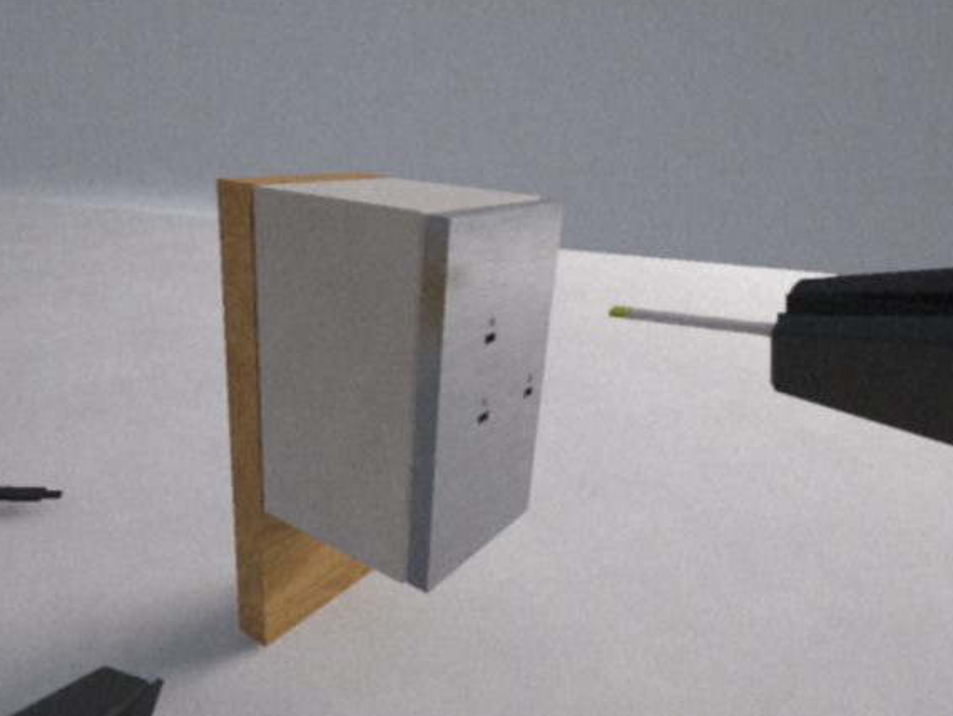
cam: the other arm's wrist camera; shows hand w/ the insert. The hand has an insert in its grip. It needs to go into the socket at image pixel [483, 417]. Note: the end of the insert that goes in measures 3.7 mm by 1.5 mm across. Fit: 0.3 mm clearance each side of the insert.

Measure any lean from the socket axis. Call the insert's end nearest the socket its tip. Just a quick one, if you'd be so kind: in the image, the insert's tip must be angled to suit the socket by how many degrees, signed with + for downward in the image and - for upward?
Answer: -5°
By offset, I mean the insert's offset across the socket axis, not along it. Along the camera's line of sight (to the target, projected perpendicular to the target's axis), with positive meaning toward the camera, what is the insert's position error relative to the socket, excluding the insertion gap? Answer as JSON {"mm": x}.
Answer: {"mm": -9}
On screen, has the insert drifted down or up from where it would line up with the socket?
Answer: Up
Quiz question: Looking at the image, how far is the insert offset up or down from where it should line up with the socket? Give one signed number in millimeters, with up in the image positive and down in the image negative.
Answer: +32 mm
